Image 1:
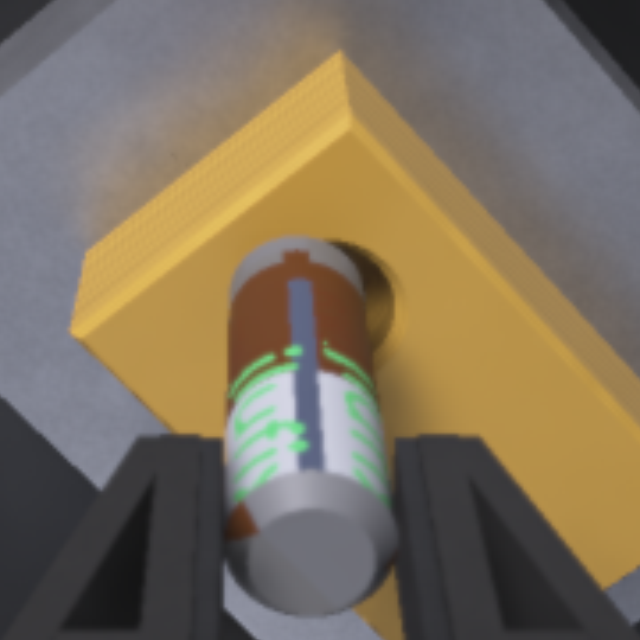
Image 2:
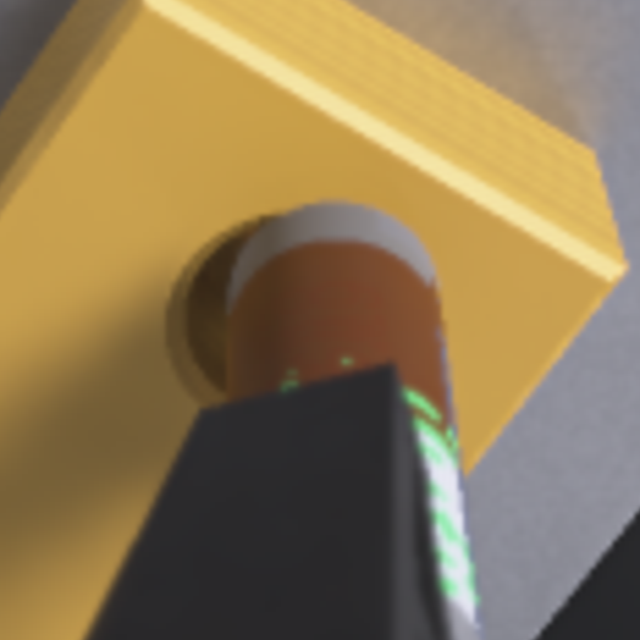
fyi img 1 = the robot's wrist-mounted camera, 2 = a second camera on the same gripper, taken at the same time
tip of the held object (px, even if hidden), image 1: (295, 286)
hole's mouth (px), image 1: (324, 315)
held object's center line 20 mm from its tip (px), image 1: (304, 430)
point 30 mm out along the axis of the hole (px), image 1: (346, 558)
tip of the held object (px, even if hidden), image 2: (333, 279)
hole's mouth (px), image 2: (295, 329)
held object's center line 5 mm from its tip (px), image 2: (335, 328)
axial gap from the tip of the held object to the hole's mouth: 0.000 m
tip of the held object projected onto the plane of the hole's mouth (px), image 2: (333, 278)
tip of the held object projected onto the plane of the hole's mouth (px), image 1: (295, 285)
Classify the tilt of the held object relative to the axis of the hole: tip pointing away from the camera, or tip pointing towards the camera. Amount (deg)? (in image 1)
0.0°
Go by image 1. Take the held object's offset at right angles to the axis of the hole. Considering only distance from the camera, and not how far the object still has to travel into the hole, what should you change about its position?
Move it farther from the camera
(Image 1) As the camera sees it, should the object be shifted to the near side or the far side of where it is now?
the far side
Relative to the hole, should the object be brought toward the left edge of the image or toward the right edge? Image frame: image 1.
It should be brought toward the right edge.
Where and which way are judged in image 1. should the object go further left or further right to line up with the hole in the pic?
further right
